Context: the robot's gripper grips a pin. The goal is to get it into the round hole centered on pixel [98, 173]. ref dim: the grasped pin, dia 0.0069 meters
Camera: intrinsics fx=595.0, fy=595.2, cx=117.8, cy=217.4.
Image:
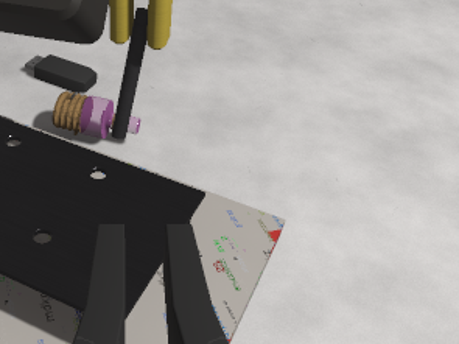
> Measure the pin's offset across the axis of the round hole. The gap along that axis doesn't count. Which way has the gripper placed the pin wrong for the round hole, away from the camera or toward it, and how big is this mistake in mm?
Away from the camera, 14 mm.
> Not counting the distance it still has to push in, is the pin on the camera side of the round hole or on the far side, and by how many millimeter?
On the far side, 14 mm.
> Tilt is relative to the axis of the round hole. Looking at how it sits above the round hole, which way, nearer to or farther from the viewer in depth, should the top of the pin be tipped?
Toward the viewer
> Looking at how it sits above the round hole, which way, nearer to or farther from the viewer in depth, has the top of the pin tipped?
Away from the viewer
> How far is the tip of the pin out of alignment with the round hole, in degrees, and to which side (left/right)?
7 degrees, left
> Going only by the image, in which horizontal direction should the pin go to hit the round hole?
Leftward
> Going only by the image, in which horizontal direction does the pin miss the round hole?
Rightward
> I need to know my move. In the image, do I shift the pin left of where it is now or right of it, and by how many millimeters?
Left of it, 8 mm
